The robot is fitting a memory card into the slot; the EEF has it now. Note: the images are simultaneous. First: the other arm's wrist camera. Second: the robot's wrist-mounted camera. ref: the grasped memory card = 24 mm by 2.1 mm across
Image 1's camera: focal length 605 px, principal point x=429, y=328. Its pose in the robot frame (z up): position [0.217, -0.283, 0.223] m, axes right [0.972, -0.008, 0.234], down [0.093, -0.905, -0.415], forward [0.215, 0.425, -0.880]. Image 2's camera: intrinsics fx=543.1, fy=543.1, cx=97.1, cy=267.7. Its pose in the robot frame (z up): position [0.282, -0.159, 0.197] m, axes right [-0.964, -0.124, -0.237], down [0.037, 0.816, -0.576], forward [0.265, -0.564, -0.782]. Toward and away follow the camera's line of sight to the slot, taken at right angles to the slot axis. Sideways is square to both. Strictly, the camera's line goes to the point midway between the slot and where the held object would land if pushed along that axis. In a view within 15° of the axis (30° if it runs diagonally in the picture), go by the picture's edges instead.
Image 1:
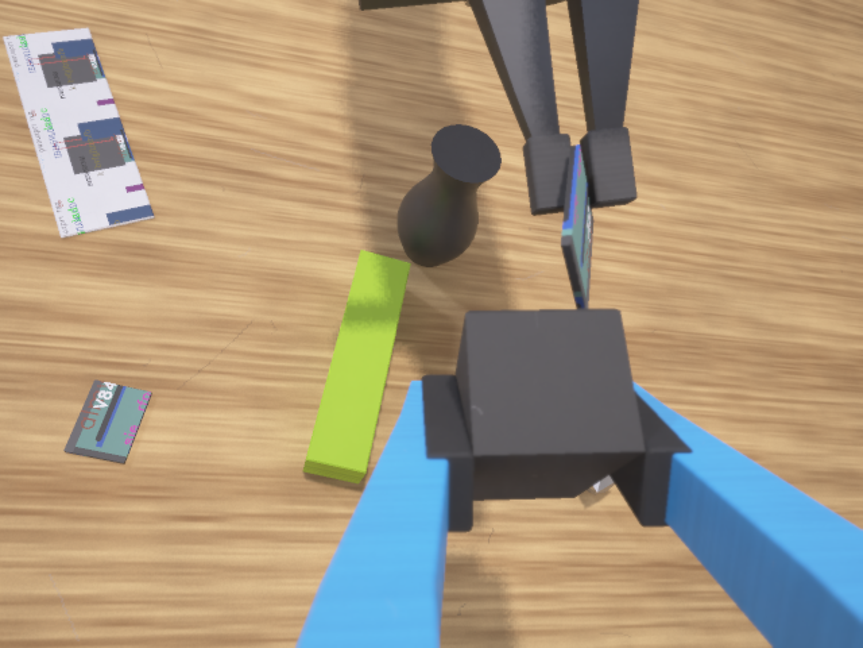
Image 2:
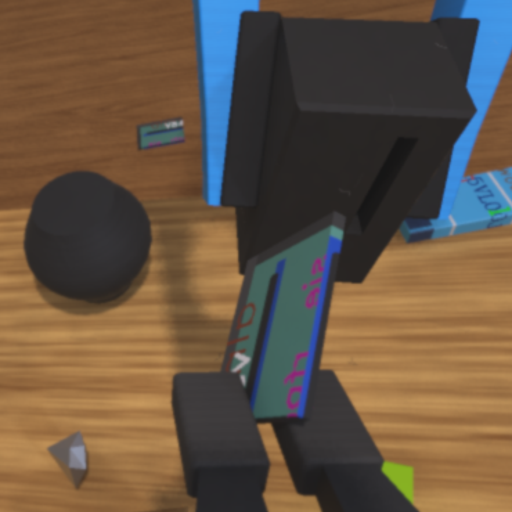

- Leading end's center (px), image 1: x=575, y=283
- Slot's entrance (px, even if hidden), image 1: x=499, y=346
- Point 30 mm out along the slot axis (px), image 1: x=489, y=223
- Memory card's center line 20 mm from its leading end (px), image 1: x=580, y=218
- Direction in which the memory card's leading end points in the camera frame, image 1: [-0.20, 0.80, -0.57]
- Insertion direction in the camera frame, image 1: [0.03, 0.91, -0.41]
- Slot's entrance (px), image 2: x=378, y=190
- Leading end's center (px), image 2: x=291, y=240
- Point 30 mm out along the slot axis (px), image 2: x=416, y=333
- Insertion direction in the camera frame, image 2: [0.10, -0.81, 0.58]
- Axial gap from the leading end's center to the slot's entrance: 13.9 mm
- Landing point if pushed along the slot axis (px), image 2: x=283, y=182
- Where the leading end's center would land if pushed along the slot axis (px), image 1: x=583, y=343

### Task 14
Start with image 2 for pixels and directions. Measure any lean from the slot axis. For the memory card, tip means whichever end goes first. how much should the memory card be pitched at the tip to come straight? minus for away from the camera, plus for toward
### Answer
-4°

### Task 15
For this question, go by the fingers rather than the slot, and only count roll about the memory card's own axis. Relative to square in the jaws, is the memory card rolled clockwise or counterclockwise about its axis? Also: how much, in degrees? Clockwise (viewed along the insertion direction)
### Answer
19° clockwise

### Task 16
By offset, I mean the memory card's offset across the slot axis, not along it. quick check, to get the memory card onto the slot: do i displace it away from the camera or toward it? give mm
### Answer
away from the camera, 8.0 mm

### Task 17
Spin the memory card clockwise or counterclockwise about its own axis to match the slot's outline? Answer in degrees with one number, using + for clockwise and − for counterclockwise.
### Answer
-22

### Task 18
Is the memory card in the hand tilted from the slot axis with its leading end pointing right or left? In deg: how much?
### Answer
16° right

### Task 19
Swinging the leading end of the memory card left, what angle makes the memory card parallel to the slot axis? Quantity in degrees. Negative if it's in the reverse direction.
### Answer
+16
